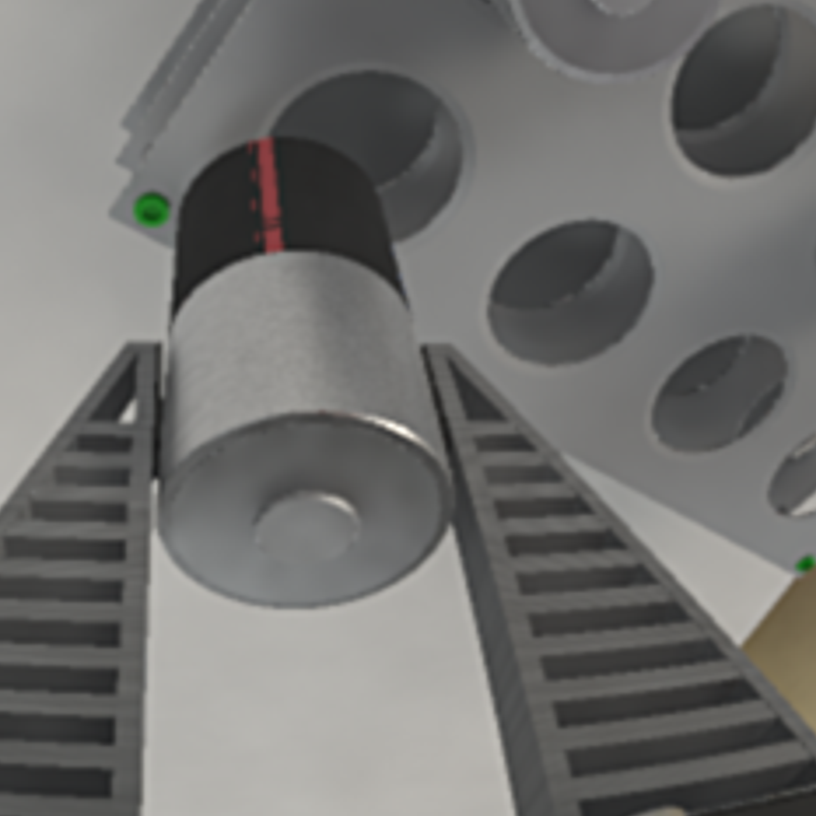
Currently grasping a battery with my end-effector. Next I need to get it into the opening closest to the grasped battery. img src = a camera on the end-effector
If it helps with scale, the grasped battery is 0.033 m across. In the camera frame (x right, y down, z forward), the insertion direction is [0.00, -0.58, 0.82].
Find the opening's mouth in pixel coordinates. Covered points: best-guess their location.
[364, 168]
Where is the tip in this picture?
[280, 229]
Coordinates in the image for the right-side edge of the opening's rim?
[464, 145]
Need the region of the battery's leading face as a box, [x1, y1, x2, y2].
[177, 135, 383, 312]
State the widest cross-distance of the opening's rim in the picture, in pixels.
205
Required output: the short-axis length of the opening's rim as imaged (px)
179
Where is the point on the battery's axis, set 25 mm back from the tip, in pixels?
[289, 324]
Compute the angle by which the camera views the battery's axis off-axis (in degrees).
32
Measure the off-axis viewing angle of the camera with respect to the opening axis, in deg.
30
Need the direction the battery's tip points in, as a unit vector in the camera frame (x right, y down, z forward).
[0.03, -0.58, 0.82]
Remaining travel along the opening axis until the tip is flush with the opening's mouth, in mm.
11.3 mm
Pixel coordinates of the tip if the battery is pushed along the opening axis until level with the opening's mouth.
[275, 193]
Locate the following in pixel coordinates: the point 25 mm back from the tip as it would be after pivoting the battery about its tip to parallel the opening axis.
[294, 324]
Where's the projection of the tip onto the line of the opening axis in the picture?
[375, 202]
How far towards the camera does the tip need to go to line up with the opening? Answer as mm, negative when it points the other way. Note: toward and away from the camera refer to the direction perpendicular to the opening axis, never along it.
0.8
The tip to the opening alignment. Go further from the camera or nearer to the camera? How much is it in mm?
0.8 mm nearer
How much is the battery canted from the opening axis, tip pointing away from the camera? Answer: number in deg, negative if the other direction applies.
0
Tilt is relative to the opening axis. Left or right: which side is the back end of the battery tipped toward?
Left
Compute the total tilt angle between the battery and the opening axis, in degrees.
2
